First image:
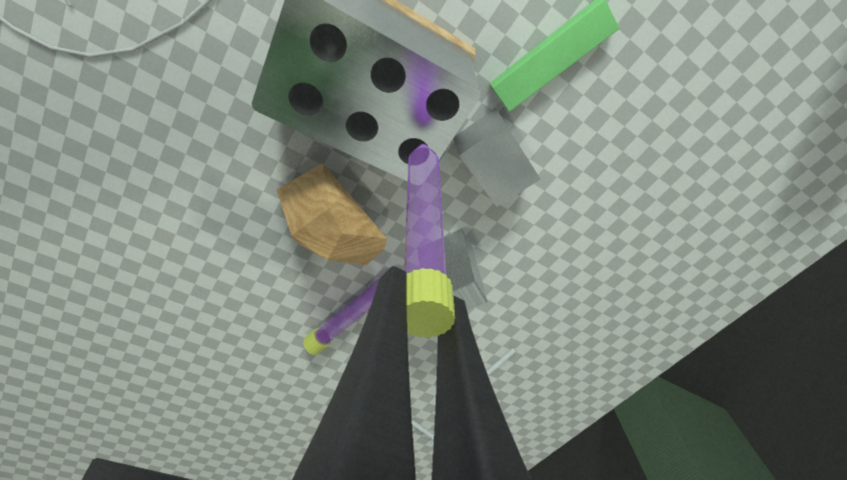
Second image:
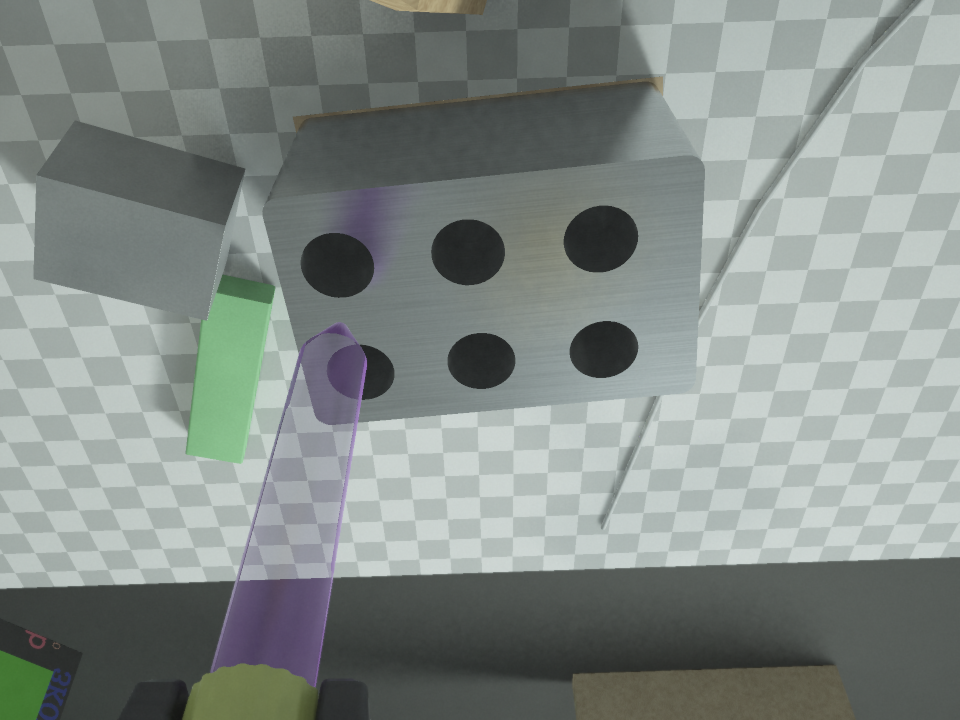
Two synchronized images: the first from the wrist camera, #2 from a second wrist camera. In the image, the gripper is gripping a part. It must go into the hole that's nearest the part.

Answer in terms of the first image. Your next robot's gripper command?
Shift the part 4.9 mm left and 8.8 mm farther from the camera. Then slide it straight in.
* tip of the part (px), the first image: [423, 147]
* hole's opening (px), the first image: [413, 152]
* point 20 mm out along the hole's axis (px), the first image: [413, 172]
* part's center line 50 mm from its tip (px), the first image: [424, 208]
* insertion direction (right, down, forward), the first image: [-0.01, -0.65, 0.76]
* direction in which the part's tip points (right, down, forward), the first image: [-0.01, -0.65, 0.76]
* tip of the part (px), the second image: [339, 328]
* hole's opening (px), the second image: [337, 266]
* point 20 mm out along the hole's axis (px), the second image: [326, 311]
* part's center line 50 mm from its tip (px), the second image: [306, 481]
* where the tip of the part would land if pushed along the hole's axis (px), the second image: [345, 304]
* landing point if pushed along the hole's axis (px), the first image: [423, 137]

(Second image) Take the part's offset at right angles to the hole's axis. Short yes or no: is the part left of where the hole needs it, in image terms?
No

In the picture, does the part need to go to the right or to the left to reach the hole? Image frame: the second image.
It needs to go to the left.
